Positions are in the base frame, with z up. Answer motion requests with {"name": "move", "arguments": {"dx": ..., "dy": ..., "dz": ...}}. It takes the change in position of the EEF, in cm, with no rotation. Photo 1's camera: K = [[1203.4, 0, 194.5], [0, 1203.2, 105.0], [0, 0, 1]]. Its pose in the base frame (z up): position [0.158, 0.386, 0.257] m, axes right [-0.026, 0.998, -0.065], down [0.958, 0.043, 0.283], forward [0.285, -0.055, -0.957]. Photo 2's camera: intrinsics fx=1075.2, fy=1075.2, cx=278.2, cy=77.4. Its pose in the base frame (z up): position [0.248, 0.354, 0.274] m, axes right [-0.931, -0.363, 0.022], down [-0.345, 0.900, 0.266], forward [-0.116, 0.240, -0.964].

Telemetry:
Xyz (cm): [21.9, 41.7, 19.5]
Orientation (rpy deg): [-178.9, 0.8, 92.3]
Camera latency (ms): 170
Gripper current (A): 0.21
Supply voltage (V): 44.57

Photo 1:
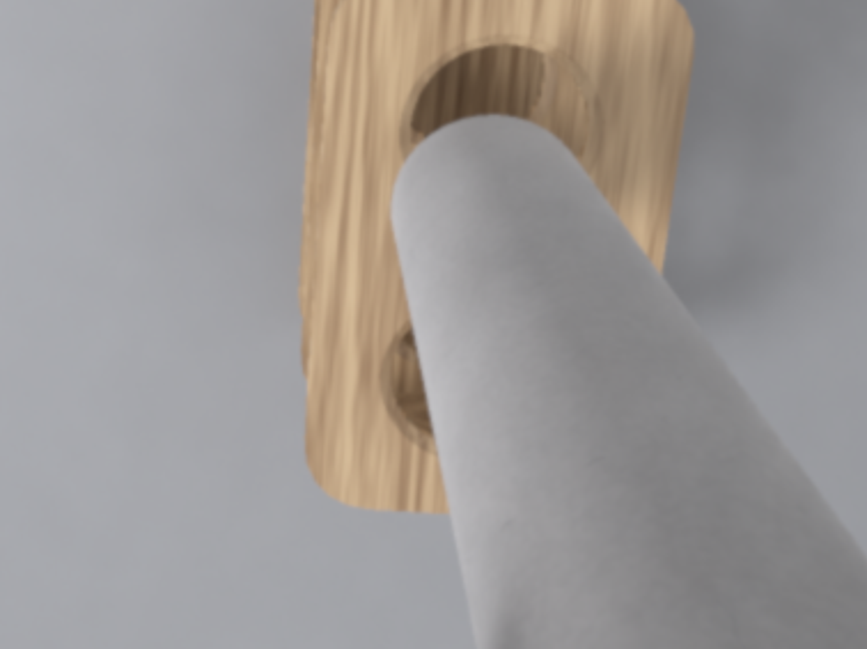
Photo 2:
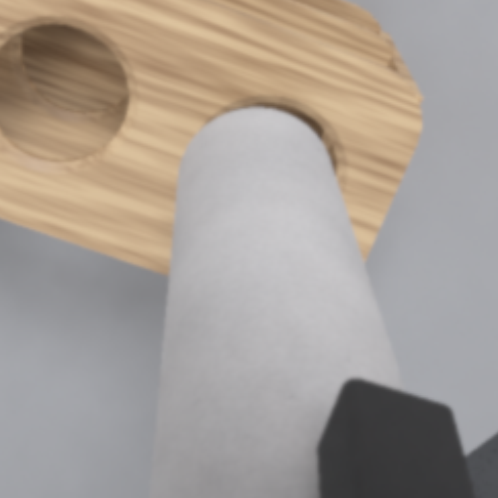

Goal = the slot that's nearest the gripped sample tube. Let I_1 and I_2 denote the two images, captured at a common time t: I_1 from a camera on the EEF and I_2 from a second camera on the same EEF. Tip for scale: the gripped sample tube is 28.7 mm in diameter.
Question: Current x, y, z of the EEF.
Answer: [21.9, 41.7, 19.5]

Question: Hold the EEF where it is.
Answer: {"name": "move", "arguments": {"dx": 0.0, "dy": 0.0, "dz": 0.0}}

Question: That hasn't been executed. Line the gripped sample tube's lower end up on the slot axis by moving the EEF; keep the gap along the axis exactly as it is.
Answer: {"name": "move", "arguments": {"dx": -0.5, "dy": 0.5, "dz": 0.0}}
